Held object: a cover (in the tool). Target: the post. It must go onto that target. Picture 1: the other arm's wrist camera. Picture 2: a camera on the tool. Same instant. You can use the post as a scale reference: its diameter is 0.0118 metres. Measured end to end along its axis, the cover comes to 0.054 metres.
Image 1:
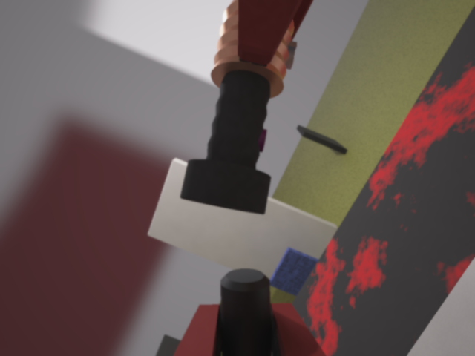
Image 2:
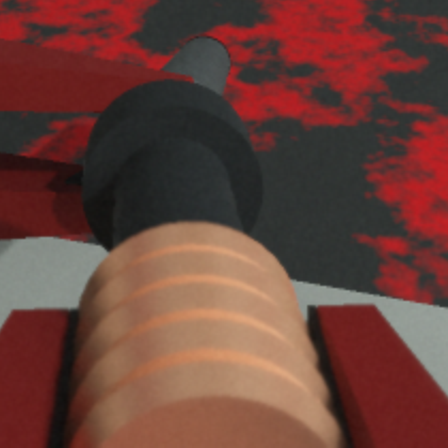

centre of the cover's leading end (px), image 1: (222, 206)
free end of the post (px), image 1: (245, 275)
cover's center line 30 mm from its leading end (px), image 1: (243, 98)
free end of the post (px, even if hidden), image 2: (144, 167)
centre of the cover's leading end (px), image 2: (168, 157)
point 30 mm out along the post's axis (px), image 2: (107, 232)
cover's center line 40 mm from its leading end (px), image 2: (193, 369)
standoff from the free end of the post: 15.7 mm
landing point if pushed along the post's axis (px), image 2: (180, 133)
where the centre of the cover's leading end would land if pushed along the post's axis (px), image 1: (223, 267)
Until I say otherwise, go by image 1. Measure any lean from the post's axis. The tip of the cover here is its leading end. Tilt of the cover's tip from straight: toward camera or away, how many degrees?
Toward, 9°
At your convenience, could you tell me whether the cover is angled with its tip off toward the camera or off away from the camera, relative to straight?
Toward
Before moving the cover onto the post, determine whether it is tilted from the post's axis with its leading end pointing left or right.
left
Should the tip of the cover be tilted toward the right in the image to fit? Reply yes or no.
yes
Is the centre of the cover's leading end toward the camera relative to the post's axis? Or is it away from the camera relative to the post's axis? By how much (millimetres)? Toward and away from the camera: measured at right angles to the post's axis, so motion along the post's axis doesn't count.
away, 5.7 mm
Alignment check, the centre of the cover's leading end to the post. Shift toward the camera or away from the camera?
toward
